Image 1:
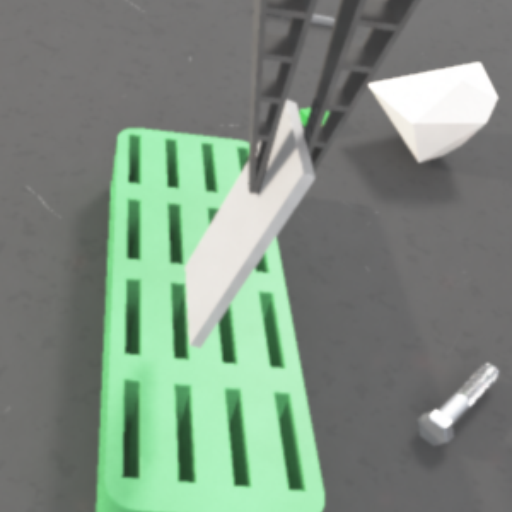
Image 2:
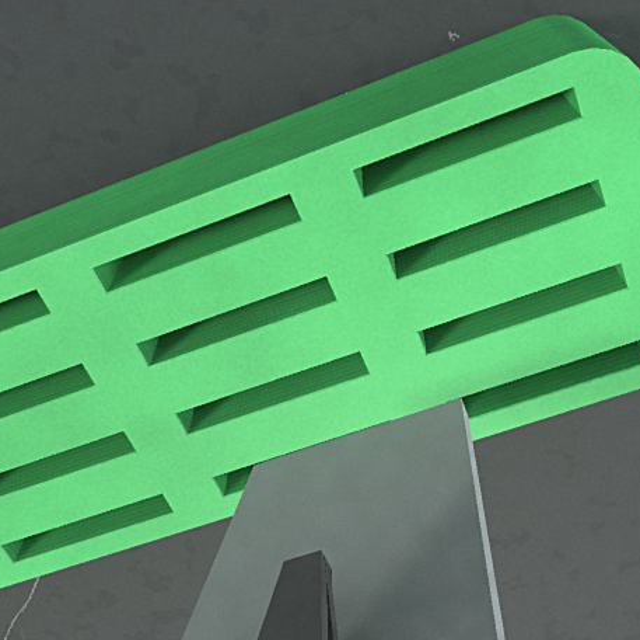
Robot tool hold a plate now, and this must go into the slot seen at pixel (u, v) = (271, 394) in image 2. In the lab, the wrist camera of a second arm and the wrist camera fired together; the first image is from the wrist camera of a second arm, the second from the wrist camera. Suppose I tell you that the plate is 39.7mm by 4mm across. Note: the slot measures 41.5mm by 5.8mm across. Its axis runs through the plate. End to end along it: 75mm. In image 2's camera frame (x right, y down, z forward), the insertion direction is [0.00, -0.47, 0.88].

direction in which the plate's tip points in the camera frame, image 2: [0.09, -0.24, 0.97]

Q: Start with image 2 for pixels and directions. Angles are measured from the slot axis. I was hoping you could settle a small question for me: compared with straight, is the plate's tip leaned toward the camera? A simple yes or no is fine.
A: No

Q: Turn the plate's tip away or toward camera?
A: toward

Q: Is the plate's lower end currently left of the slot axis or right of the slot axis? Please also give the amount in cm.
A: right, 1.73 cm

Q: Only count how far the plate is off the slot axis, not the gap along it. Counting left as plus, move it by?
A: 17.3 mm
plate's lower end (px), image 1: [192, 306]
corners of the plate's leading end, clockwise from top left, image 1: [185, 266], [195, 270], [200, 349], [189, 345]
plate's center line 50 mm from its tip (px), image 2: [336, 595]
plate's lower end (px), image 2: [359, 441]

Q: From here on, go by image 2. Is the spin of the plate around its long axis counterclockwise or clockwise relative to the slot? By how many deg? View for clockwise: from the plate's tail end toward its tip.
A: 0.0°
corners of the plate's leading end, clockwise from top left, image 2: [254, 464], [461, 397], [468, 417], [262, 484]
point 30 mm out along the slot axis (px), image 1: [193, 260]
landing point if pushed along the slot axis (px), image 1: [180, 354]

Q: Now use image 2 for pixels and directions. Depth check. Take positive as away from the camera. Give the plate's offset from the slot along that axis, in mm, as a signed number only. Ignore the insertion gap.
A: -7.3
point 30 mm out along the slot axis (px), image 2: [261, 487]
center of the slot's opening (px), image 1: [179, 319]

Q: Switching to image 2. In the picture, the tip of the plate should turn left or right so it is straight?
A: left

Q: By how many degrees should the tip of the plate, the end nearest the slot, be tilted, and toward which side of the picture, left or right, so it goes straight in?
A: 5.4° to the left
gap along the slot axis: 2.51 cm
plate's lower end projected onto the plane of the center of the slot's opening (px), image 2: [356, 367]
